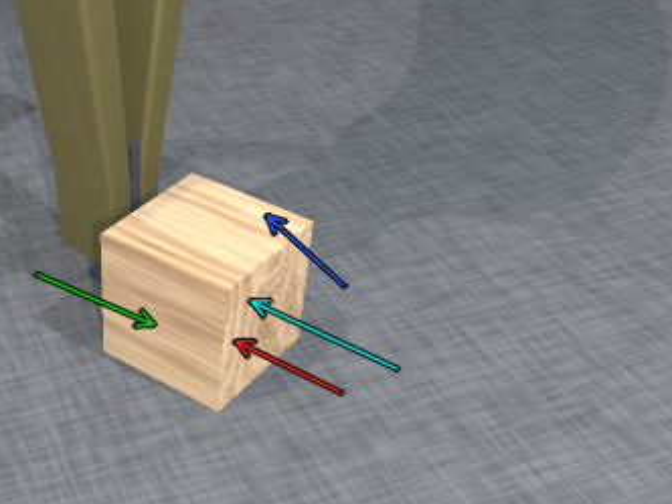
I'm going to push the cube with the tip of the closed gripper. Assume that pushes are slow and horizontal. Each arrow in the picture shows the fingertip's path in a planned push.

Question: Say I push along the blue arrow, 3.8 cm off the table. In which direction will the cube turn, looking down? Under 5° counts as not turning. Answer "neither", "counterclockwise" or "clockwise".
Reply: counterclockwise
